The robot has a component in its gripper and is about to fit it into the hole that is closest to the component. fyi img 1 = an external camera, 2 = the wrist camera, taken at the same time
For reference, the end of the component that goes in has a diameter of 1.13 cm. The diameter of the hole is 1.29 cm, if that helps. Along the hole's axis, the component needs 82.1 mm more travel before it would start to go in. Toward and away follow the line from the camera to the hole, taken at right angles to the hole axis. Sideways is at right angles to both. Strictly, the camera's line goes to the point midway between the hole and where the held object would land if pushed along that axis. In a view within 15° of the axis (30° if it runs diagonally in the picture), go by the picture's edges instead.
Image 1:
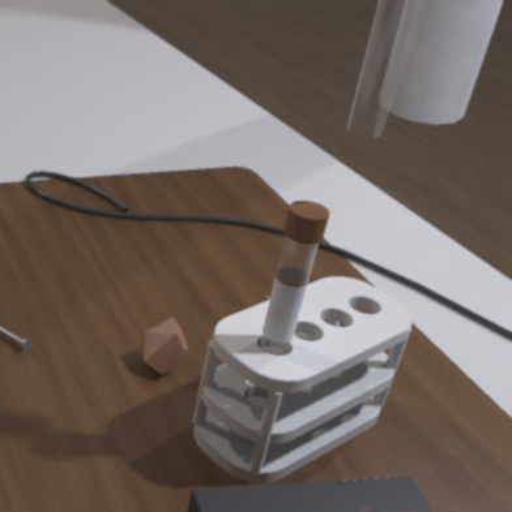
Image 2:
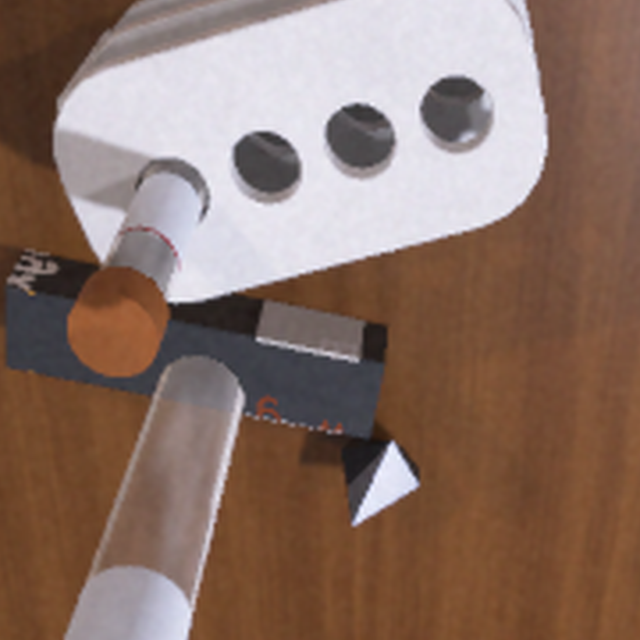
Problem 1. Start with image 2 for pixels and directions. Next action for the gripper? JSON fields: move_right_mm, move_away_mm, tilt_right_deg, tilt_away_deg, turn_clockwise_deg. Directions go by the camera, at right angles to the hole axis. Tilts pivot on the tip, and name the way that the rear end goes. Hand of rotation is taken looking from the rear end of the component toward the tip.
{"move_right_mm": -0.4, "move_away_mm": -0.5, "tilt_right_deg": 0, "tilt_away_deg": 2, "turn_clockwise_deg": 0}
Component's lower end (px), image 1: [364, 132]
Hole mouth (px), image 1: [306, 330]
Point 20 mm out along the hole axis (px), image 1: [318, 287]
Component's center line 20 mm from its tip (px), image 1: [379, 72]
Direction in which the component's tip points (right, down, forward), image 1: [-0.08, 0.84, 0.53]
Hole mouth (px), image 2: [264, 168]
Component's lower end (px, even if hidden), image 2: [201, 392]
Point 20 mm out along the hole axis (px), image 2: [252, 211]
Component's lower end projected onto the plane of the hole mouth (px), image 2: [266, 172]
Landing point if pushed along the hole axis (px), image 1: [307, 331]
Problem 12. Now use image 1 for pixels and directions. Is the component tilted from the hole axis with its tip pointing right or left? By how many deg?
Right, 1 degree
